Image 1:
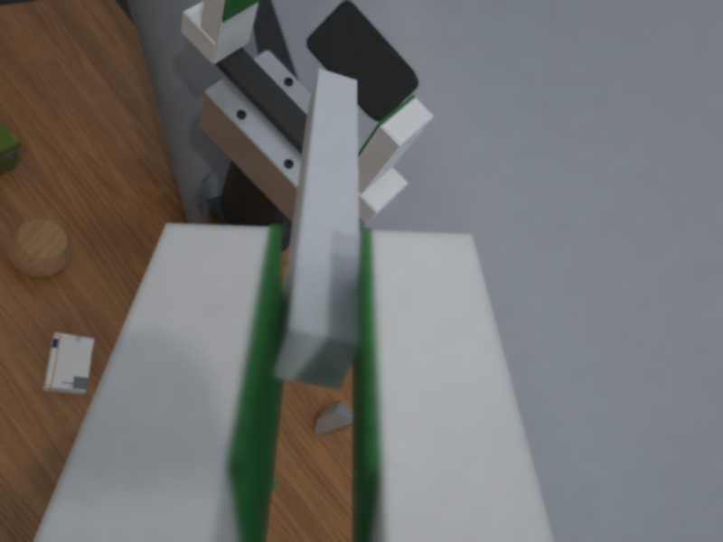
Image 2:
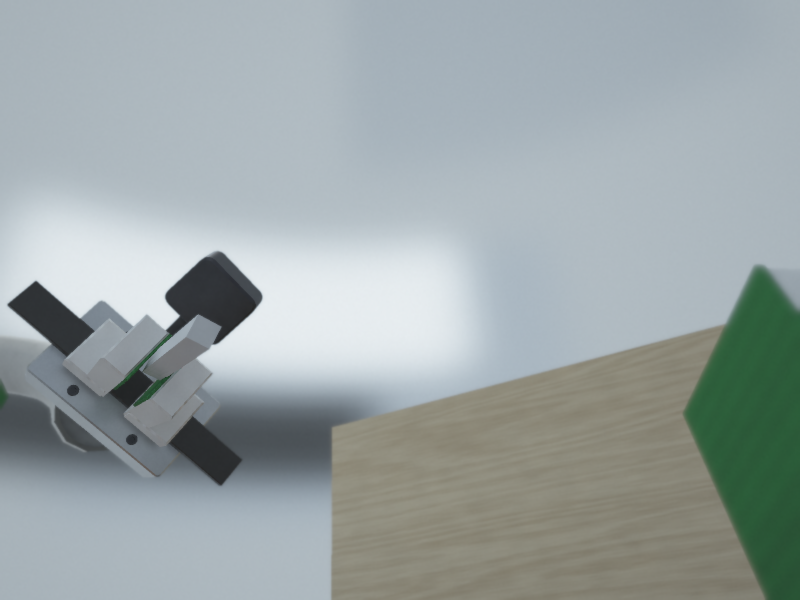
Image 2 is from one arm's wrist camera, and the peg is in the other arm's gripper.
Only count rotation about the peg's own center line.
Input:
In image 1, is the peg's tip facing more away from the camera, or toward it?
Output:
Away
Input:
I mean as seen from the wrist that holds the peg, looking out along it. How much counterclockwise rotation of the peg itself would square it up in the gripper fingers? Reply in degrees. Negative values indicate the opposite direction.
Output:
+15
